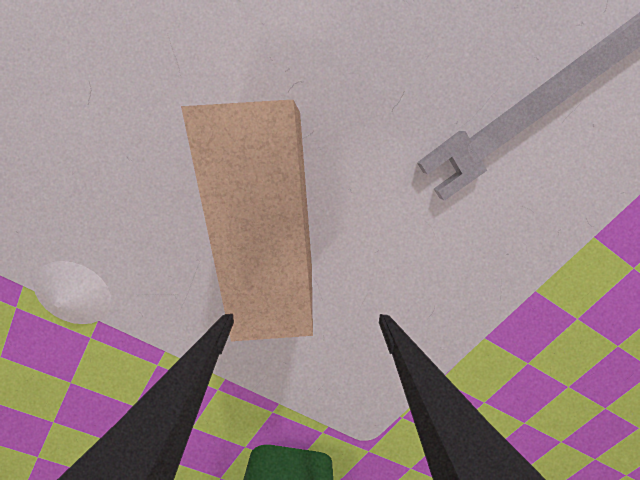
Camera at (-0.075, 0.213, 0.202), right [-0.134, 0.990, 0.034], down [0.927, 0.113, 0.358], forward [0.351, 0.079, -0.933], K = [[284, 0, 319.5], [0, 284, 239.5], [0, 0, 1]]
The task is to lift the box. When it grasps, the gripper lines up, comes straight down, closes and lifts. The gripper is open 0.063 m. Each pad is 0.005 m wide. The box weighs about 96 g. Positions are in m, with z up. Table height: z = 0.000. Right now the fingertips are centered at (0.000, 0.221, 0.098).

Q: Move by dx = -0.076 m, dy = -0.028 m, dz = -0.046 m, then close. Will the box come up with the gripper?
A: Yes
